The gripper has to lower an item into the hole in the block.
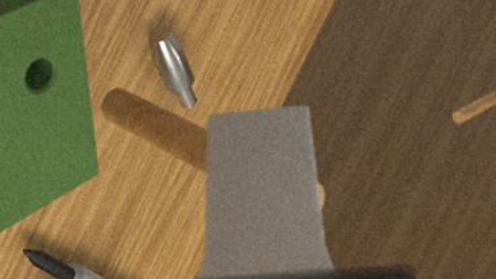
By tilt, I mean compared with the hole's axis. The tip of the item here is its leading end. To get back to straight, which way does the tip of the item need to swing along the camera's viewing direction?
Toward the camera
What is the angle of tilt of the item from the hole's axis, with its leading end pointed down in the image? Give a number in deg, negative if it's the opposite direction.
1.3
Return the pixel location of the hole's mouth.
(41, 75)
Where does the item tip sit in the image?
(116, 104)
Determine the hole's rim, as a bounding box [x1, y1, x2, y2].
[27, 59, 54, 91]
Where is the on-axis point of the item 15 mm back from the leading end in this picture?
(165, 130)
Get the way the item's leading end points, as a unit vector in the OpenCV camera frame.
[-0.64, -0.36, 0.68]
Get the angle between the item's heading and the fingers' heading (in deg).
43.3
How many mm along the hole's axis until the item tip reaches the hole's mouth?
21 mm
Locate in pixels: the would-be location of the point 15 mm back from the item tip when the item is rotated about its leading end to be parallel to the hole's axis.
(173, 137)
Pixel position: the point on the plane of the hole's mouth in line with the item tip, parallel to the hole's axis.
(44, 64)
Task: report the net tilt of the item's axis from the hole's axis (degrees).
10.2
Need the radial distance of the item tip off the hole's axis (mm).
2
